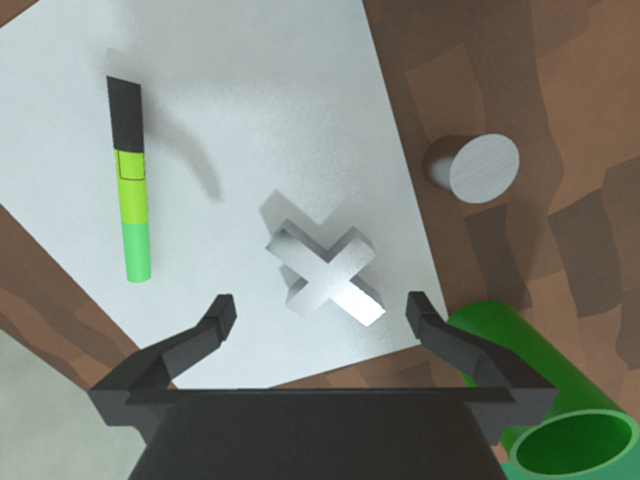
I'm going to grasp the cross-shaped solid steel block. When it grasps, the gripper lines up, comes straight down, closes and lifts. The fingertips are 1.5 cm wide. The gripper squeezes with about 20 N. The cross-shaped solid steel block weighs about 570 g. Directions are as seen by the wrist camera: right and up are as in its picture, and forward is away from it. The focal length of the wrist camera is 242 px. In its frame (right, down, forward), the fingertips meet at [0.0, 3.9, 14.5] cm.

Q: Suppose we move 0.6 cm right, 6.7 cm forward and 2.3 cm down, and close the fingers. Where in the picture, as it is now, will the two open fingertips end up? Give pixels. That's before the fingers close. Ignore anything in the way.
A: [269, 311] and [385, 309]

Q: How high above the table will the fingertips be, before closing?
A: 0.5 cm

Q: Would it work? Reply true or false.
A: false

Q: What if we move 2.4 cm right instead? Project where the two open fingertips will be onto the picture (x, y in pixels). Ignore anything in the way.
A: [275, 305] and [446, 303]

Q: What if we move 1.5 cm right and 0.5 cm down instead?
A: [260, 313] and [431, 311]

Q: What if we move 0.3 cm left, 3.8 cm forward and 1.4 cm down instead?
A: [249, 310] and [384, 309]

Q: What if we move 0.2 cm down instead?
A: [235, 309] and [406, 307]

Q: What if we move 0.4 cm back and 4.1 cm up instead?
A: [233, 237] and [408, 234]

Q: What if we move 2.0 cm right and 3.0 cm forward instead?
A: [277, 294] and [419, 292]

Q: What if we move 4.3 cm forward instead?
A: [254, 290] and [386, 288]
